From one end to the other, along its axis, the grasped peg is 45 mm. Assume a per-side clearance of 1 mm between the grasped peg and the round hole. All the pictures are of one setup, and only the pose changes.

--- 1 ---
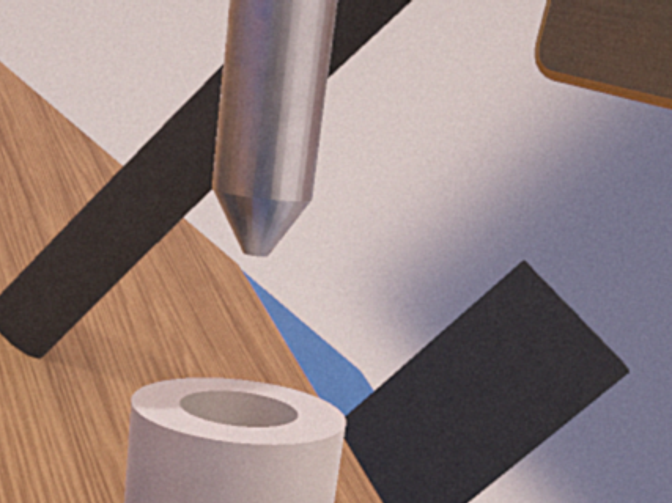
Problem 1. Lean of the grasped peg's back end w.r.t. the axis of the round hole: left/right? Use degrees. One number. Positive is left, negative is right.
0
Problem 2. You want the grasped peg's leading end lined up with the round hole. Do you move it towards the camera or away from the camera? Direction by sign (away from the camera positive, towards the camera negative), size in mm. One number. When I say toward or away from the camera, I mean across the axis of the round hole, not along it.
0.0
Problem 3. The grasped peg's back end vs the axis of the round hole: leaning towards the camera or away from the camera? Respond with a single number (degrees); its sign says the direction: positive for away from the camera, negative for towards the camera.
0
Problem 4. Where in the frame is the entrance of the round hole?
(238, 408)

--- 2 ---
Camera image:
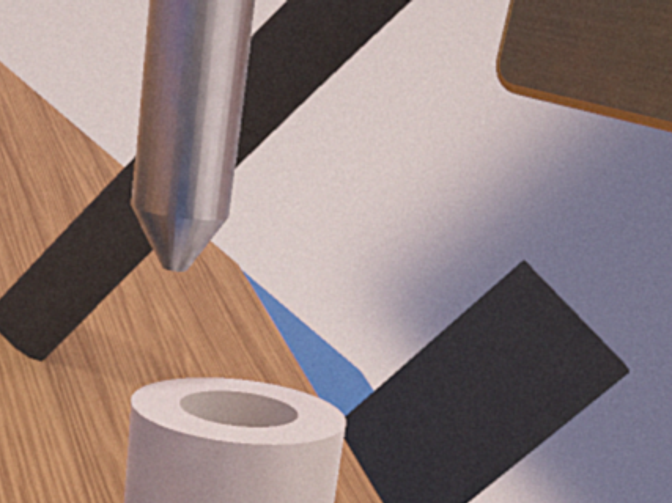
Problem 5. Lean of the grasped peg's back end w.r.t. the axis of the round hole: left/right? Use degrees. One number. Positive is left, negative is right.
-1
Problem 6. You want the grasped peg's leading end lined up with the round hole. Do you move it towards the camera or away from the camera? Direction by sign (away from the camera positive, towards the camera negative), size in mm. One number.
-2.0
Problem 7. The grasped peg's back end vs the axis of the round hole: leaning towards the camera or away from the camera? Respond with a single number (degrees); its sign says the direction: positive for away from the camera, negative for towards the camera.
-2
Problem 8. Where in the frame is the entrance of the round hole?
(238, 408)

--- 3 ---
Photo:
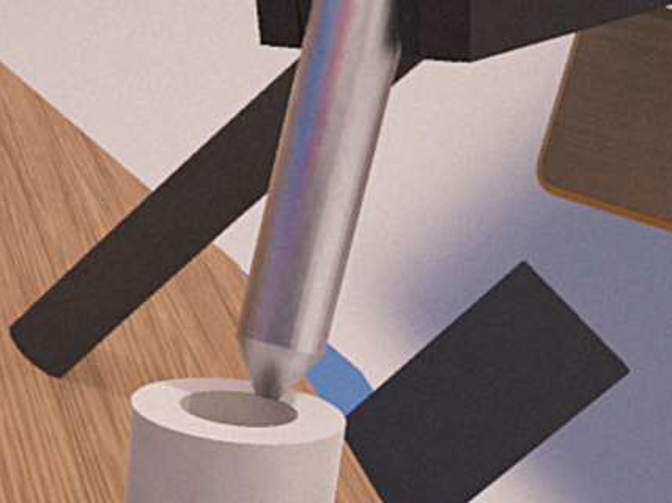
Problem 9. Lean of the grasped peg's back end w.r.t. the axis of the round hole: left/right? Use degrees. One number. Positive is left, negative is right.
-7
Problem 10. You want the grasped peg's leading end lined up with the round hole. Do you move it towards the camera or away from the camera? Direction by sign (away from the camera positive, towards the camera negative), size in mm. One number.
-2.7
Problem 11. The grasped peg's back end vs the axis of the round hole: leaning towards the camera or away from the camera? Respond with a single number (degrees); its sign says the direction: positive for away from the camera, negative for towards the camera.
10
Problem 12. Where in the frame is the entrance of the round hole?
(238, 408)

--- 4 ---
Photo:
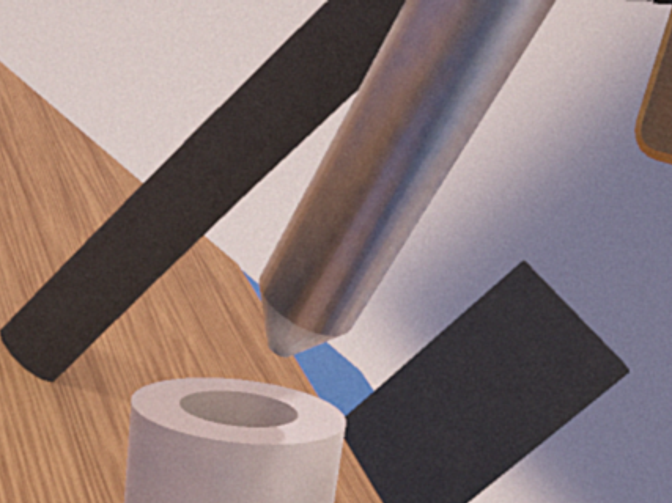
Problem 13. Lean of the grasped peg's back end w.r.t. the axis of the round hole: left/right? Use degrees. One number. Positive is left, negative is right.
-19
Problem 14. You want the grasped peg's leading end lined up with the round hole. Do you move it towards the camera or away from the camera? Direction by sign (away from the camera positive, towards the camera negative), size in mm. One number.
4.6
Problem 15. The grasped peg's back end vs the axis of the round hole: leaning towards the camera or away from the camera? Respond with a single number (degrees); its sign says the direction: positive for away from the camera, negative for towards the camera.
-20
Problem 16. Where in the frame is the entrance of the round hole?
(238, 408)

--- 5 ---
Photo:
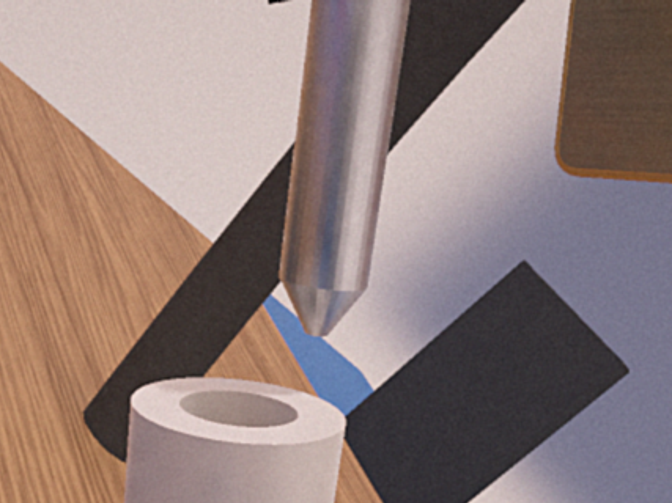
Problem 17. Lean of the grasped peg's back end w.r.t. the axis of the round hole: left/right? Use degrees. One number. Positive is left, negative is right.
0
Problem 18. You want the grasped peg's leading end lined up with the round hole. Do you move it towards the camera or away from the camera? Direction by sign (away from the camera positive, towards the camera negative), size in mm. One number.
-7.9
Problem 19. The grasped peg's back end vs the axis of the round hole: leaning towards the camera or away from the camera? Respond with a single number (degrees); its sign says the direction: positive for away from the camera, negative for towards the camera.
0
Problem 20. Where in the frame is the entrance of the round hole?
(238, 408)

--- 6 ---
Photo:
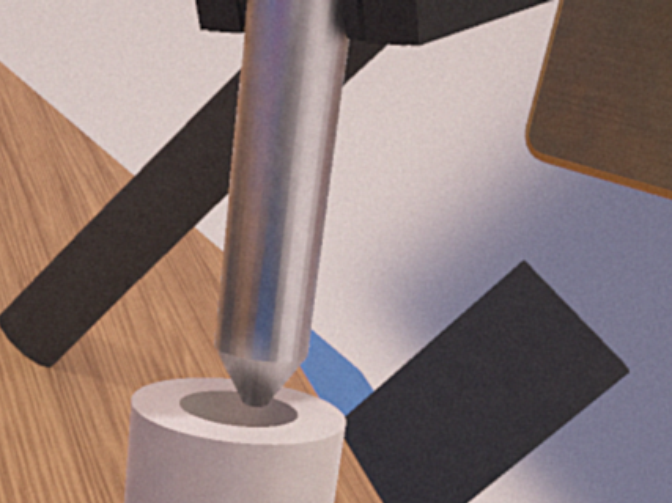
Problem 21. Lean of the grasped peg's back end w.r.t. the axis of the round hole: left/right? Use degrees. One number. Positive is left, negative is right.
0
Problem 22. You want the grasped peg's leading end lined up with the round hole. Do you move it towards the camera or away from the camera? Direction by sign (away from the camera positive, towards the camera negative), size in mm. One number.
-1.2
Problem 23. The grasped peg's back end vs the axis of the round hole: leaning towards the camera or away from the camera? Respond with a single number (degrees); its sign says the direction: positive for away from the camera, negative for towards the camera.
0
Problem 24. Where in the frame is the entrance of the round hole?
(238, 408)

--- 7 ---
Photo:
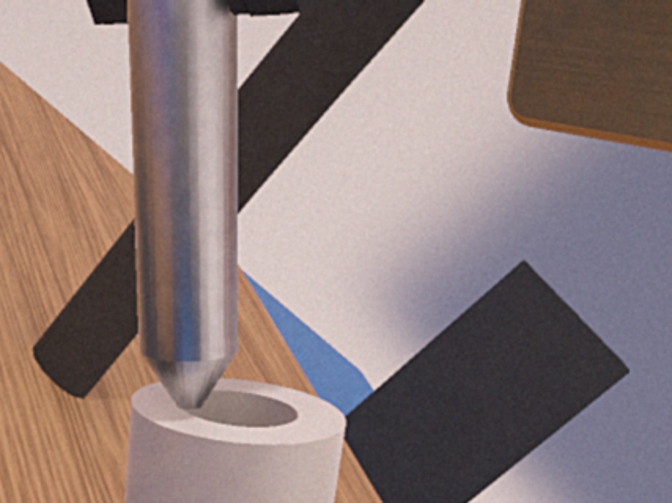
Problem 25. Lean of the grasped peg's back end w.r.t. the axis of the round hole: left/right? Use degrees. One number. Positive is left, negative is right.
6
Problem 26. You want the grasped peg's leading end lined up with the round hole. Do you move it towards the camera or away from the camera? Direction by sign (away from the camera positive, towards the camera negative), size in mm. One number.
2.1
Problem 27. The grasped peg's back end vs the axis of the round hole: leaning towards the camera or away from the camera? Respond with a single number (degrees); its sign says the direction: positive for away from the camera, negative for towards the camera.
0
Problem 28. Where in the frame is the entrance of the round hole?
(238, 408)
